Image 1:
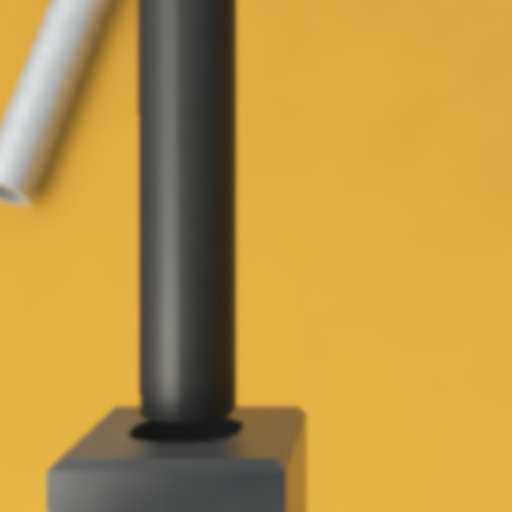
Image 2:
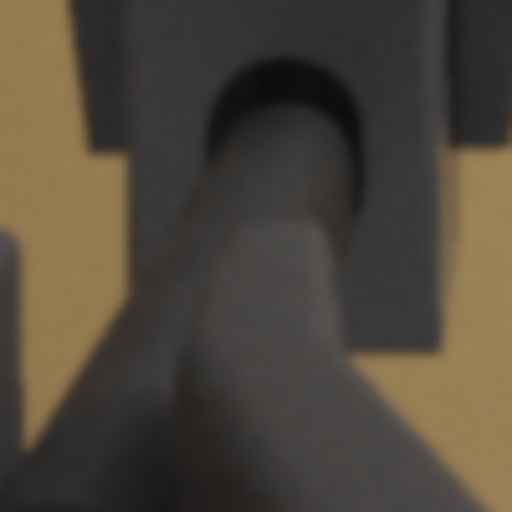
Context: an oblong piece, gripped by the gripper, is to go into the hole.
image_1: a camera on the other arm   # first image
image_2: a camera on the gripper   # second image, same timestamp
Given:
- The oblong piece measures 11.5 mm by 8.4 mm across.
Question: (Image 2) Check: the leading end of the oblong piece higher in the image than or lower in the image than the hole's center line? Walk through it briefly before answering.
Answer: Tip at [285, 197], hole at [284, 160]
Gap along the axis ≈ 1.4 mm
Pushed straight in, it lands at [287, 192]
Its miss has a component of 31.6 px down in the image
Scale that way ≈ 16.03 px/mm
Offset = 31.6 / 16.03 = 2.0 mm
Answer: Lower
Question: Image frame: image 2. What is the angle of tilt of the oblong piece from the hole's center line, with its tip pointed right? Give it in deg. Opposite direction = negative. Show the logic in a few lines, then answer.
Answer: Tip at [285, 197]
50 mm back along its center line: [182, 406]
If it were straight, that would be at [193, 426]
The difference has a component of 10.8 px left
At about 21.12 px/mm, that's 10.8 / 21.12 = 0.5 mm
Its back end leans asin(0.5 / 50) = 1° that way, so its tip points right
Answer: +1
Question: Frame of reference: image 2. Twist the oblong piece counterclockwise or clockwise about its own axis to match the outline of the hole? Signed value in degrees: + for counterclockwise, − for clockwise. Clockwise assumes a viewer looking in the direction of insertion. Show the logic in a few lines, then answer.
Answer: Across its tip, its midline runs from [217, 198] to [353, 196]
Matched to the hole, that would run from [217, 198] to [353, 196]
So it's rolled about 0°
Answer: 0
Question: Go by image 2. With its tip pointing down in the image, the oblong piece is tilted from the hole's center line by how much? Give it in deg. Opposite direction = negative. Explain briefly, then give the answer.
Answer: Tip at [285, 197]
50 mm back along its center line: [182, 406]
If it were straight, that would be at [193, 426]
The difference has a component of 20.5 px up in the image
At about 21.22 px/mm, that's 20.5 / 21.22 = 1.0 mm
Its back end leans asin(1.0 / 50) = 1° that way, so its tip points down in the image
Answer: +1
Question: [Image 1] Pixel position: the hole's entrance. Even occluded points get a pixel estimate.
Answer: [186, 429]
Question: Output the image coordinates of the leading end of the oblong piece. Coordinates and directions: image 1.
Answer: [188, 409]
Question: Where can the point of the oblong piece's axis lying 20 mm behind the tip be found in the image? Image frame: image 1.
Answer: [188, 193]
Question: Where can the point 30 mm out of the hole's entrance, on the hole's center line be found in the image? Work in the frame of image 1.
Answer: [183, 98]
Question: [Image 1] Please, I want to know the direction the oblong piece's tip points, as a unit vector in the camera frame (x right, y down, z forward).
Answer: [-0.01, 1.00, 0.08]
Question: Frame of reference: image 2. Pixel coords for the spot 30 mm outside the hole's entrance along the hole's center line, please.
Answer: [236, 276]
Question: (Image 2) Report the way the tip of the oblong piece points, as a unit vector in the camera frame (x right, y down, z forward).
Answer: [0.01, 0.03, 1.00]
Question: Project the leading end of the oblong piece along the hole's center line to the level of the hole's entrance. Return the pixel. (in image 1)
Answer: [188, 425]
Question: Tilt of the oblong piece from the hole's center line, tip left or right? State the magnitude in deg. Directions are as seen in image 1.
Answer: 0°
